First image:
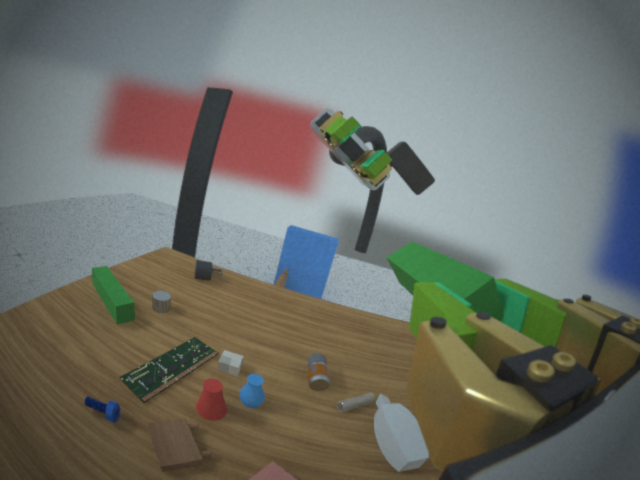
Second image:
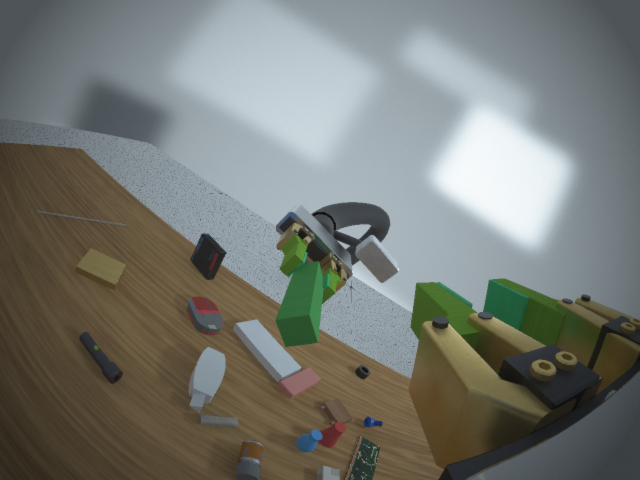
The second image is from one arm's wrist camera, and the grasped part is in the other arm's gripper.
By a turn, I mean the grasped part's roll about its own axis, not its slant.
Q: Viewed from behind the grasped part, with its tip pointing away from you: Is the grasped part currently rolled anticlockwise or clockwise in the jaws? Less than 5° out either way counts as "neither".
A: Anticlockwise

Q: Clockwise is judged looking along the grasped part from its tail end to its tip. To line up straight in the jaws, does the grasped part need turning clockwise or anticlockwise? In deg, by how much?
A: Clockwise, 31.0°

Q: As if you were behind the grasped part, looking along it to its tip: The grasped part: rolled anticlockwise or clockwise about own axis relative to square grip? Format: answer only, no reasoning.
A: Anticlockwise
